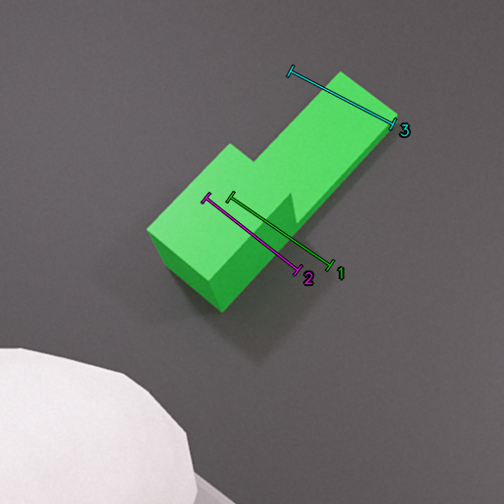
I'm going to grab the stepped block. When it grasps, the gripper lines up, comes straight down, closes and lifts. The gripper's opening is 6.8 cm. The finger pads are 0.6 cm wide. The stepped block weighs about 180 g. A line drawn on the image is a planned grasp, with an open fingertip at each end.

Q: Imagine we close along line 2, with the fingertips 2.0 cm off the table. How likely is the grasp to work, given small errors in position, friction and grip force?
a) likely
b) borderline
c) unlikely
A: a
